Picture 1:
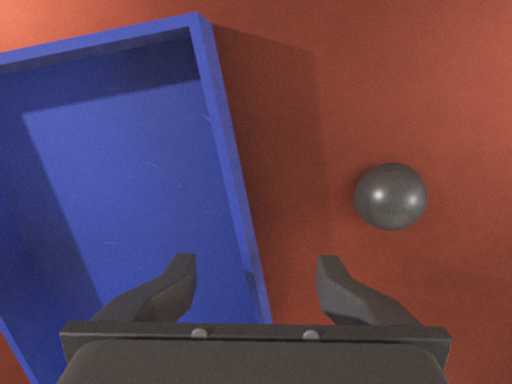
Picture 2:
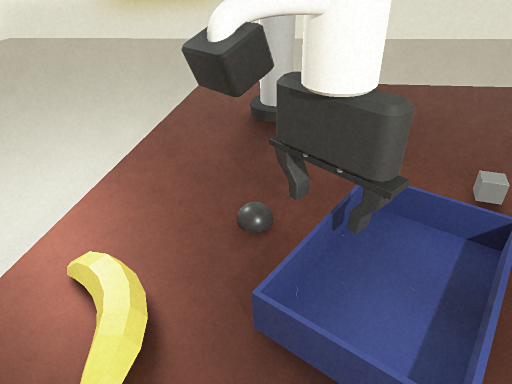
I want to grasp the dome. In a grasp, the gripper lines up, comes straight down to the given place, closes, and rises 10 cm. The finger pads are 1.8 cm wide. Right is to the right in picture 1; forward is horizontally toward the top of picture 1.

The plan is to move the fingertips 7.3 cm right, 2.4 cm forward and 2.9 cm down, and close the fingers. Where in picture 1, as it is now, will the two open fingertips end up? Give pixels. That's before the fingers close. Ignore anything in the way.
(346, 199) and (453, 200)

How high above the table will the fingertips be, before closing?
1.2 cm

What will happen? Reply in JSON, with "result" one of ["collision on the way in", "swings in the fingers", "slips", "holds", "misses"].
{"result": "slips"}
